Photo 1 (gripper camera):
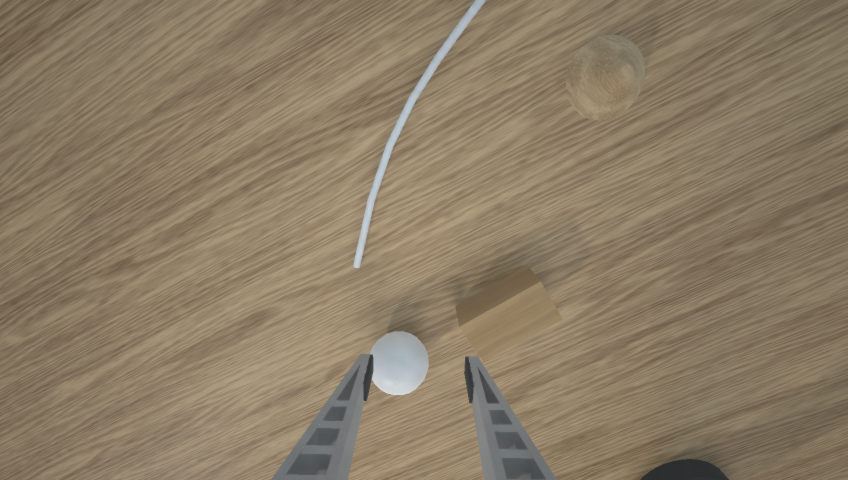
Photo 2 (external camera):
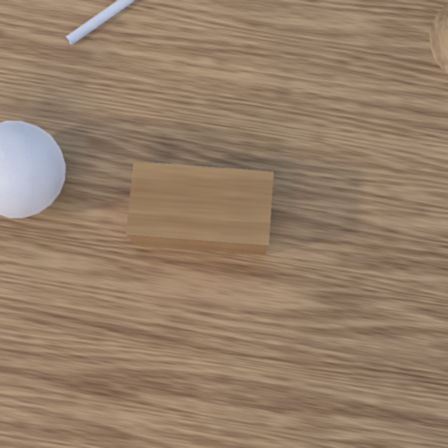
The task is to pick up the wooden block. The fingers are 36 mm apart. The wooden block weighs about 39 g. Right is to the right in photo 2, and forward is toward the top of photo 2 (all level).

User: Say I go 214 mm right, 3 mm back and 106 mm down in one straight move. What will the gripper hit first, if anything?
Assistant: Nothing
